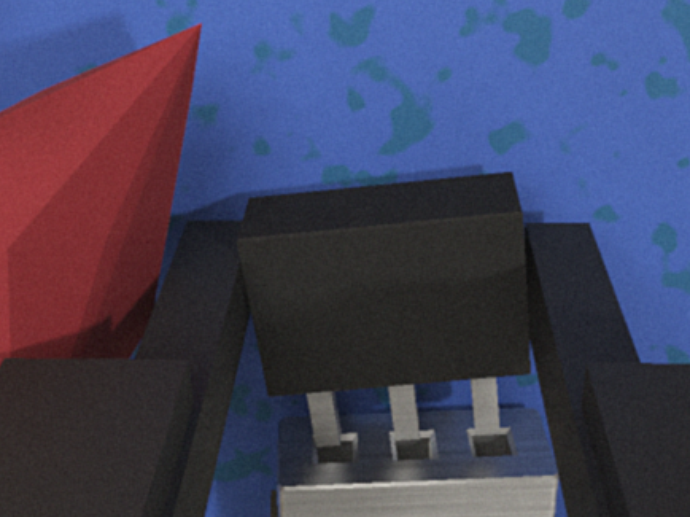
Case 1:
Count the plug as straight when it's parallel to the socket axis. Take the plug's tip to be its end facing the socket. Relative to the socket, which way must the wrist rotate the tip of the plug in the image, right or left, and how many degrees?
Left, 7 degrees

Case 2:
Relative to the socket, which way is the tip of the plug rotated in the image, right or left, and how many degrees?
Right, 7 degrees

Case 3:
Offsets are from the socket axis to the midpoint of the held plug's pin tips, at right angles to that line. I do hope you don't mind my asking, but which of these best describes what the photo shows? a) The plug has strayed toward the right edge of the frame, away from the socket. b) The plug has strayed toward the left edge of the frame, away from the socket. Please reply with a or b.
b

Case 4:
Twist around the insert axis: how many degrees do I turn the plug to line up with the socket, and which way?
4°, counterclockwise

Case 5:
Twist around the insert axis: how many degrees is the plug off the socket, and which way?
4°, clockwise
